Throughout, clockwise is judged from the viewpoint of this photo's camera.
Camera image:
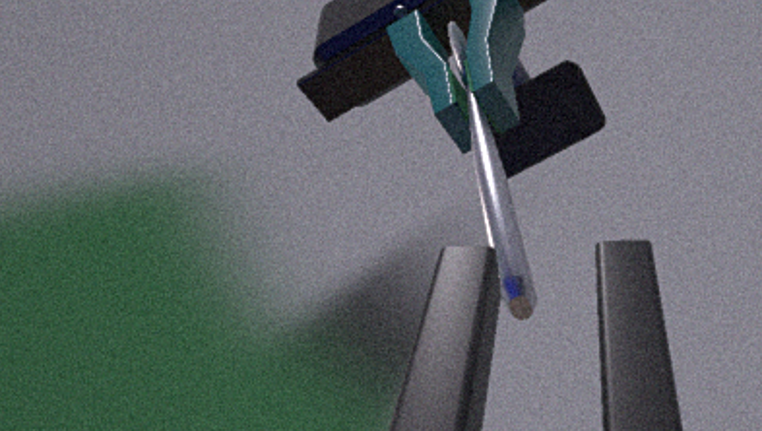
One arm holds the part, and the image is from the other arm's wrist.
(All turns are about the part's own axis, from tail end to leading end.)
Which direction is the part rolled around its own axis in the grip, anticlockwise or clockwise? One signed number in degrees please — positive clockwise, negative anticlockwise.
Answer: +11
